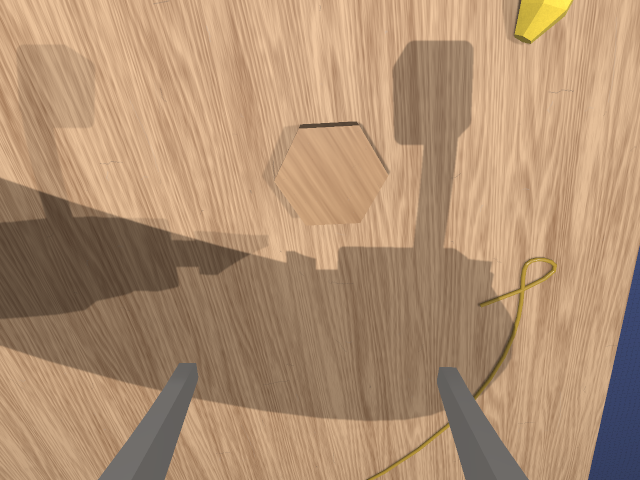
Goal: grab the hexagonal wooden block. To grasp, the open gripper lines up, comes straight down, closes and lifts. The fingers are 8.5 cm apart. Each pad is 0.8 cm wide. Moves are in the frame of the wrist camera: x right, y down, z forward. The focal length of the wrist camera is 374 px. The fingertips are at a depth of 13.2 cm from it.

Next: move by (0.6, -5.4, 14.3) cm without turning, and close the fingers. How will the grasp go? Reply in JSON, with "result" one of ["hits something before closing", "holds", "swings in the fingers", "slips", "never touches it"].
{"result": "never touches it"}

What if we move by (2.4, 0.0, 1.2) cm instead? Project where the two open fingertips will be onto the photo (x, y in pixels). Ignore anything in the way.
(270, 358) and (490, 362)

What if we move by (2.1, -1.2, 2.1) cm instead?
(266, 323) and (474, 326)
